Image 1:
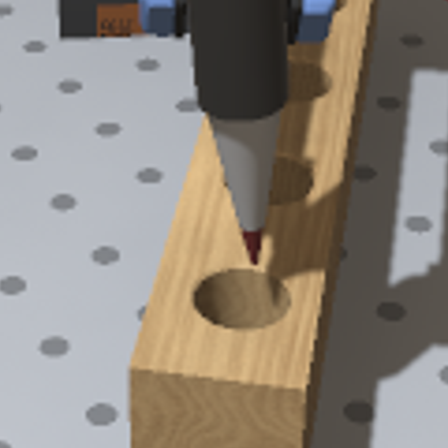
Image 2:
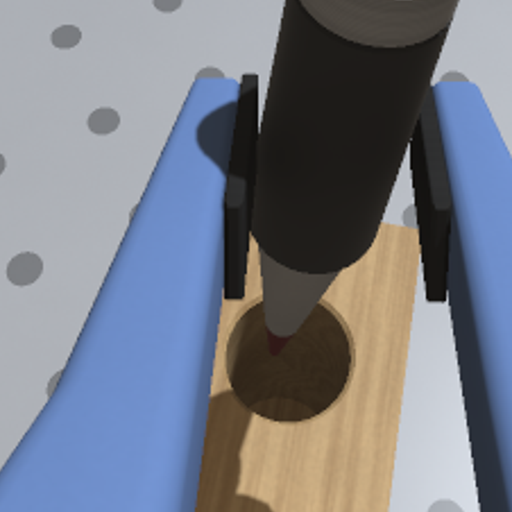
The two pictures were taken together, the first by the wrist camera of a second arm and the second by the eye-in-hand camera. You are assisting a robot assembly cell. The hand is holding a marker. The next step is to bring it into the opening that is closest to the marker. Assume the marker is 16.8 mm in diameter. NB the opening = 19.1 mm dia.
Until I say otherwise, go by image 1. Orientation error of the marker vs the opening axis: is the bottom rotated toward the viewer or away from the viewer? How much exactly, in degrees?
Away, 1°
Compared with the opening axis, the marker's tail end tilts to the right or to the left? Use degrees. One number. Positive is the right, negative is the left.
-5
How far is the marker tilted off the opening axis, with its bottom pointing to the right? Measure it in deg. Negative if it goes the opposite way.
5
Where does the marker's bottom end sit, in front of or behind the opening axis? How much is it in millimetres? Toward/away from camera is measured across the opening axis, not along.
Behind, 2 mm
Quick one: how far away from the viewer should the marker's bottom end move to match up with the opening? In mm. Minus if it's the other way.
-2
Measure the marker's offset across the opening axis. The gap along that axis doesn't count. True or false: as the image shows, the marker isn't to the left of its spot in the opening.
True
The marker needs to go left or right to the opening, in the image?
Left
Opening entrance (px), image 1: [242, 296]
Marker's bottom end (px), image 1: [254, 261]
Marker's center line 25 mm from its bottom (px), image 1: [247, 158]
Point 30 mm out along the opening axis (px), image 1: [246, 171]
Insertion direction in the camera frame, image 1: [0.03, 0.80, 0.60]
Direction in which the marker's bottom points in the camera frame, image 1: [0.11, 0.79, 0.61]
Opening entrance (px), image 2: [288, 354]
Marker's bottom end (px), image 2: [274, 349]
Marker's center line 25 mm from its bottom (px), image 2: [297, 265]
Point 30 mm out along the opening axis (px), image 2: [298, 257]
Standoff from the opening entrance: 7 mm
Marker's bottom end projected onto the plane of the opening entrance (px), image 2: [272, 369]
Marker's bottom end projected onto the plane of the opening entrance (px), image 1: [253, 288]
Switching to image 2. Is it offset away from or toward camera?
Toward
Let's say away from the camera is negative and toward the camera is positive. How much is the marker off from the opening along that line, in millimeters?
+2 mm
